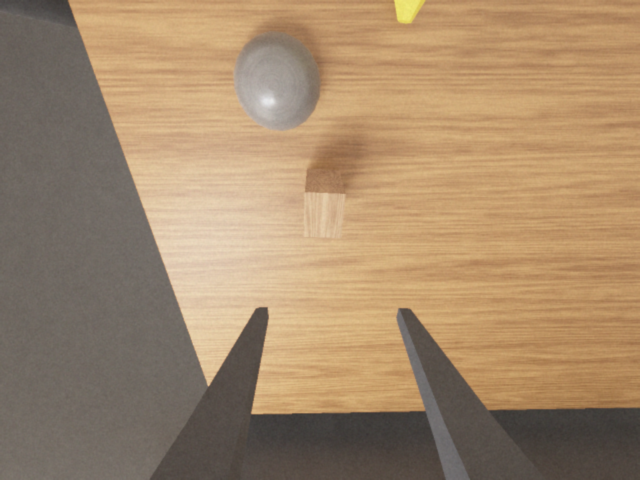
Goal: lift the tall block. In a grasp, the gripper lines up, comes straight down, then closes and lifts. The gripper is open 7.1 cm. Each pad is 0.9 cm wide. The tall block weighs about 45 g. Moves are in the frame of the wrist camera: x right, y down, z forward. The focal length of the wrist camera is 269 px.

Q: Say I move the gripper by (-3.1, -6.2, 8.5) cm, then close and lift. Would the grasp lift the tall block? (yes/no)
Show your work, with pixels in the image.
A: Open fingertips: (251, 213) and (333, 214)
Their height above the table: 4.3 cm
Way in: a finger hits the tall block at (335, 221).
Answer: no

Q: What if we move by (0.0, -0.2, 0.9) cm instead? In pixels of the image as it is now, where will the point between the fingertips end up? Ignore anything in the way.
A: (332, 304)

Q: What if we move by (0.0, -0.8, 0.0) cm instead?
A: (333, 298)
